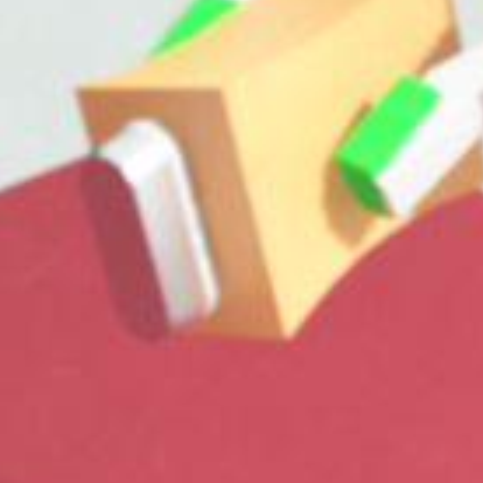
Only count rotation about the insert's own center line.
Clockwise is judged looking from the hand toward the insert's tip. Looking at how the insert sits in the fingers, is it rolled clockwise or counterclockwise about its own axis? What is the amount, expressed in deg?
clockwise, 19°

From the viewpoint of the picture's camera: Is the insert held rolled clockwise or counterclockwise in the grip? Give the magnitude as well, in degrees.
counterclockwise, 19°
